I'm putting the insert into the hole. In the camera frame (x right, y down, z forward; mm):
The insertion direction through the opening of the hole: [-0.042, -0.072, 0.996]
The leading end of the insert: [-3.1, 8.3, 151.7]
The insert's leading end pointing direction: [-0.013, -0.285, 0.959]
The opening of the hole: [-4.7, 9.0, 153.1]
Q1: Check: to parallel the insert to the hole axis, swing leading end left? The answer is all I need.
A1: yes

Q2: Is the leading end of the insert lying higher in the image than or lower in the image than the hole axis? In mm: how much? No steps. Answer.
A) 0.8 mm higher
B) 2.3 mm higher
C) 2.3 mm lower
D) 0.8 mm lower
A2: A

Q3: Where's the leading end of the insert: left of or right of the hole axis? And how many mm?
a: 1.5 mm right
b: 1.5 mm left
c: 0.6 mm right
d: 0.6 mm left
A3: a

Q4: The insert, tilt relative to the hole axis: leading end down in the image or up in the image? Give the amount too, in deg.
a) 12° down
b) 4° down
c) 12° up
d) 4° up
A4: c
